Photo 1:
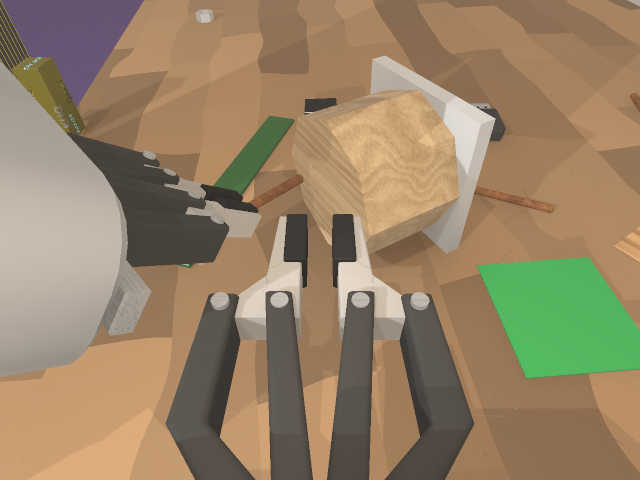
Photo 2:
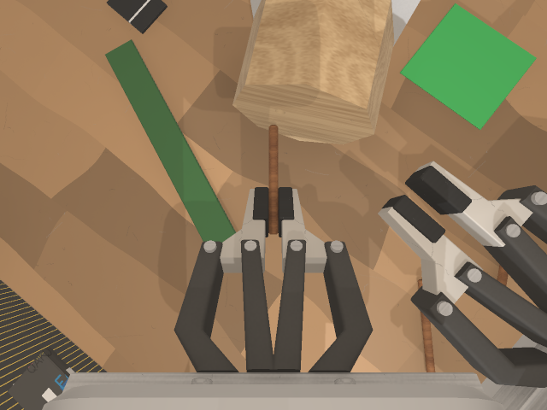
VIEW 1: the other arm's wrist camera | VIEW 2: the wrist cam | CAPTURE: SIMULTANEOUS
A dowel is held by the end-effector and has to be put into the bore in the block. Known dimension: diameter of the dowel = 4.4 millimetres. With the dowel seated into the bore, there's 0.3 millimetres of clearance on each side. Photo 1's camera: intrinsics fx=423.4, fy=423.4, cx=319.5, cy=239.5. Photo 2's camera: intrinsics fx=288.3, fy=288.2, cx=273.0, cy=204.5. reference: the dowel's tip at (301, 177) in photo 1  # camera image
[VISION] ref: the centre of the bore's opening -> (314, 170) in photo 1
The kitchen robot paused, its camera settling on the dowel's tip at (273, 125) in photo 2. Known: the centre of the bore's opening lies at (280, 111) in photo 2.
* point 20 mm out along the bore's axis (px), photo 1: (275, 184)
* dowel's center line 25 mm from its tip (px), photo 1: (258, 202)
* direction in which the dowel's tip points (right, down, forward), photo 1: [0.73, -0.50, 0.46]
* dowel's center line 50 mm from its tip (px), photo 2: (273, 230)
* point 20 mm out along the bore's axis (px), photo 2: (270, 152)
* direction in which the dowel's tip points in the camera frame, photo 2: [0.00, -1.00, 0.07]
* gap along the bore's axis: 6.3 mm
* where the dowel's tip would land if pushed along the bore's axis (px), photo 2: (276, 113)
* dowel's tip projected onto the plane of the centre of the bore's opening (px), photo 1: (313, 173)

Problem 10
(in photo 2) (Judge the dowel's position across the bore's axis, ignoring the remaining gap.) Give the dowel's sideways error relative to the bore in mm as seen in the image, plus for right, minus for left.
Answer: -1.5 mm

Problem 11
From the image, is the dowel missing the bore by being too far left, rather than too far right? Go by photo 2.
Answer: Yes

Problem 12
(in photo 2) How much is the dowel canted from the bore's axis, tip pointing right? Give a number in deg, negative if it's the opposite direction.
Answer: -13

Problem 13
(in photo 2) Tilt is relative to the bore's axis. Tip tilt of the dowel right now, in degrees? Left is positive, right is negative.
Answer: +13°

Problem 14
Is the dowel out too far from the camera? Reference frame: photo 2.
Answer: Yes

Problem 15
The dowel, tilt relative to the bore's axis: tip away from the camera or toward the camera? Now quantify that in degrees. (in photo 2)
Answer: away, 2°

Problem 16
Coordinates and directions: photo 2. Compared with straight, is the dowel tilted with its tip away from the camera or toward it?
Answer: It's tilted with its tip away from the camera.
